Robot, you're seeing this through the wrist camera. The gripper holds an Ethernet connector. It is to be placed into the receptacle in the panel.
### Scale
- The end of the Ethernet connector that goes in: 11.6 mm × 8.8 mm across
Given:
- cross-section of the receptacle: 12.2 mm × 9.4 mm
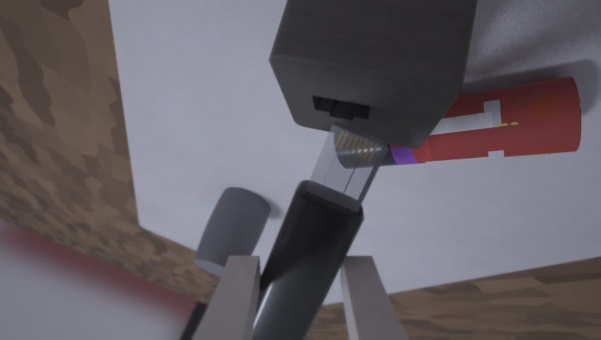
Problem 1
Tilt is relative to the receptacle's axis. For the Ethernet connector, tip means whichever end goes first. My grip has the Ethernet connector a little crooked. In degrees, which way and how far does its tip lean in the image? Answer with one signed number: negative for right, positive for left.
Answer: -9.5°
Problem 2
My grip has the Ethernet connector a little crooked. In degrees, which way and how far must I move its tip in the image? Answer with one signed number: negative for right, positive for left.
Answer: 9.5°
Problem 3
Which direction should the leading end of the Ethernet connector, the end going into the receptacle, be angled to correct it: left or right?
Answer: left
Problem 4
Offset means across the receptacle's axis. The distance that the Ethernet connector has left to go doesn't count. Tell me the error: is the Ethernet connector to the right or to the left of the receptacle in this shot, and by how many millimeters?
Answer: To the right, 5 millimeters
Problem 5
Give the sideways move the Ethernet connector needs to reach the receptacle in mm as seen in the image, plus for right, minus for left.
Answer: -5 mm
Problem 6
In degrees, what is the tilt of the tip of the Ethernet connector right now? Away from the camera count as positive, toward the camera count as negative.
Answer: -27.4°
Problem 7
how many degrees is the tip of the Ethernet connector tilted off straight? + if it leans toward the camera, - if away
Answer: +27.4°
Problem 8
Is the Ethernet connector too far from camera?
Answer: No
